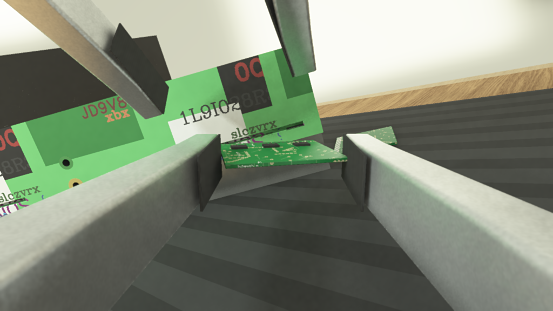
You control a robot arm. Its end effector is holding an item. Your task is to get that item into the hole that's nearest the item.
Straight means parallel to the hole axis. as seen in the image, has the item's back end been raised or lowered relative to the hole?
it's been raised.
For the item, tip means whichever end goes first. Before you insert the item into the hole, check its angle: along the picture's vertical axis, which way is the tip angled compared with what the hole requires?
Down
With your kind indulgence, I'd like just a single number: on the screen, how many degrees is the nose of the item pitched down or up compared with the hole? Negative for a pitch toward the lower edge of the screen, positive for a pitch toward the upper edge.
-3°
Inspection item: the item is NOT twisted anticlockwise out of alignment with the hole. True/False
True
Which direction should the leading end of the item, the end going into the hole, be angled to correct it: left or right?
right
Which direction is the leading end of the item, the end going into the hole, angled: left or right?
left
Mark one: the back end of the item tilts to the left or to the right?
right
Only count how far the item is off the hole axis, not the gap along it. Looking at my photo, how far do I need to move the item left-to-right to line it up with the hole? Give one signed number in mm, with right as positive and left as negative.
-4 mm
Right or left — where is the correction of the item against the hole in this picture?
Left
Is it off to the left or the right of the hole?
right
